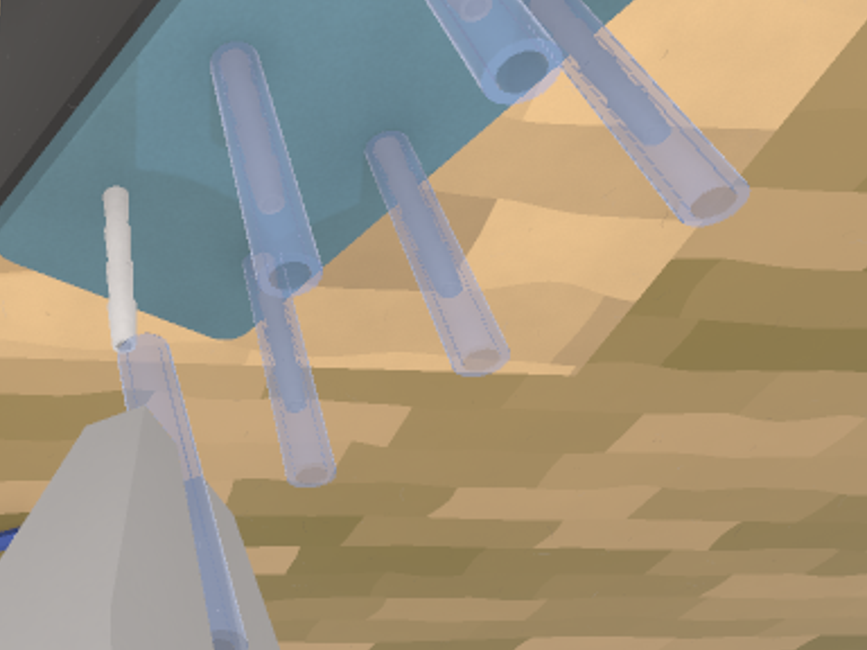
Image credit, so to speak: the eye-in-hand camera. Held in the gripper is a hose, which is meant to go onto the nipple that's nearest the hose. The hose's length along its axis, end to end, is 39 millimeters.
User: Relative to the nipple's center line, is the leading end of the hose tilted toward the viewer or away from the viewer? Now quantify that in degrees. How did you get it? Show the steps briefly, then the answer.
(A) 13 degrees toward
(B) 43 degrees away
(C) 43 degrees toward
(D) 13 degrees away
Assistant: Leading end at (143, 352)
10 mm back along its center line: (156, 409)
If it were straight, that would be at (148, 422)
The difference has a component of 10.0 px toward the viewer
At about 4.6 px/mm, that's 10.0 / 4.6 = 2.2 mm
Its tail end leans asin(2.2 / 10) = 13° that way, so its leading end points away from the viewer
Answer: D

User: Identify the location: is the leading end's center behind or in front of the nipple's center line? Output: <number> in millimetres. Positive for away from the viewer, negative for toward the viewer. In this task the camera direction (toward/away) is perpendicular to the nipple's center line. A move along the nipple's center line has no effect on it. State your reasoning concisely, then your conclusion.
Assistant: Leading end at (143, 352), nipple at (124, 346)
Gap along the axis ≈ 2.1 mm
Pushed straight on, it lands at (142, 339)
Its miss has a component of 5.4 px toward the viewer
Scale that way ≈ 4.62 px/mm
Offset = 5.4 / 4.62 = 1.2 mm
Answer: -1.2

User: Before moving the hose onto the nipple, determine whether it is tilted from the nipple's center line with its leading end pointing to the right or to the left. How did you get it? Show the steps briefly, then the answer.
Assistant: Leading end at (143, 352)
10 mm back along its center line: (156, 409)
If it were straight, that would be at (148, 422)
The difference has a component of 7.8 px to the right
At about 8.4 px/mm, that's 7.8 / 8.4 = 0.9 mm
Its tail end leans asin(0.9 / 10) = 5° that way, so its leading end points to the left
Answer: left
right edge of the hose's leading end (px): (169, 349)
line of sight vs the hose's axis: 42 degrees
